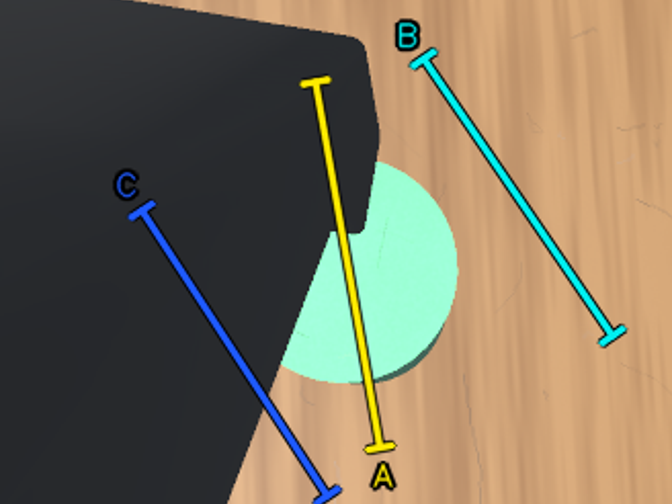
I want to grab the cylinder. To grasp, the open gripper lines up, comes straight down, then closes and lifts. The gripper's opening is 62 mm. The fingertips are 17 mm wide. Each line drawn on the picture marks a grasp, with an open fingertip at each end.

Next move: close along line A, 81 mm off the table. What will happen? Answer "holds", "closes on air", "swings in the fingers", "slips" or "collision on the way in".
holds
